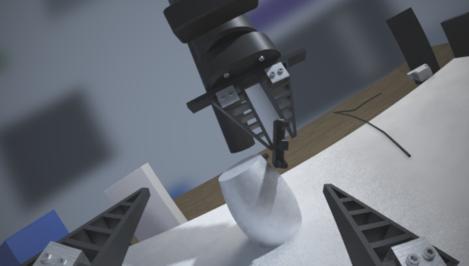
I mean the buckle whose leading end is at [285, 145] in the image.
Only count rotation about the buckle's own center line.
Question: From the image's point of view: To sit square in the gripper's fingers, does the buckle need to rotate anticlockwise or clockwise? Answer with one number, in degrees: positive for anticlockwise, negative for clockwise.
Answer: 28

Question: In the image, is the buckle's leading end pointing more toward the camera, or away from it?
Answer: Toward
